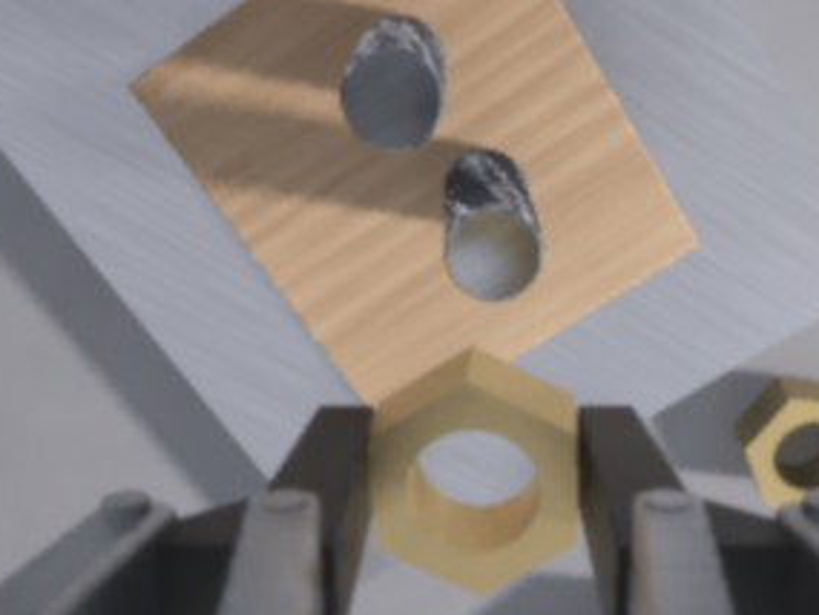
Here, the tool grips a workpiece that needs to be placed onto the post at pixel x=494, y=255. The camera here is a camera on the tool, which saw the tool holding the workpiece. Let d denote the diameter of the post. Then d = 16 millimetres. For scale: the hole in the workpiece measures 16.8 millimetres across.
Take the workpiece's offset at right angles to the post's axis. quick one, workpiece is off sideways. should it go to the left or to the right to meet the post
to the right
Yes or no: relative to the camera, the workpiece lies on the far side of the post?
Yes
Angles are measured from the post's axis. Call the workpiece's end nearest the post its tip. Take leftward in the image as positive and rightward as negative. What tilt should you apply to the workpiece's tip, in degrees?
4°
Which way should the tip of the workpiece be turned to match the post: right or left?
Left
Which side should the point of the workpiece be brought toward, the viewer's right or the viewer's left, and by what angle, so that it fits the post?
The viewer's left, 4°
